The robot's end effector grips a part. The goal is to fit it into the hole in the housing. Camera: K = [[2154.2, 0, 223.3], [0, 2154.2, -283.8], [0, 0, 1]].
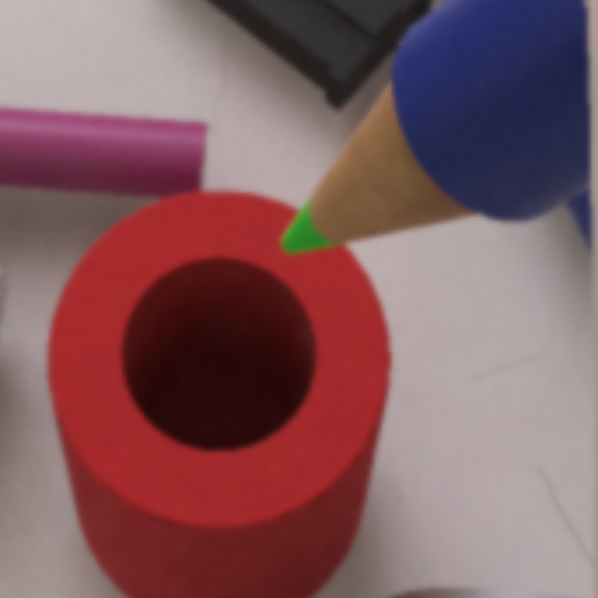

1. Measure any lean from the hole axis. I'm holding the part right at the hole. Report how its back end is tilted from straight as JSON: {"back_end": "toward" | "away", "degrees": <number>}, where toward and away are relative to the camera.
{"back_end": "away", "degrees": 4}

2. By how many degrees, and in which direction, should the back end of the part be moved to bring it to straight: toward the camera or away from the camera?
4°, toward the camera

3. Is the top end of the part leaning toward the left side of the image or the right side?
Right side

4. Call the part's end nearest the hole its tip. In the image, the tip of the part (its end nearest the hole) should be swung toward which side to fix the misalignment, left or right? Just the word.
right
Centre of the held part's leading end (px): (289, 243)
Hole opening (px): (218, 352)
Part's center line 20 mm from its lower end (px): (438, 144)
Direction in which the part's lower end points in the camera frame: [-0.50, 0.52, 0.70]
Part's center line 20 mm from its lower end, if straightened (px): (297, 139)
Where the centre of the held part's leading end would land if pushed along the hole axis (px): (282, 352)
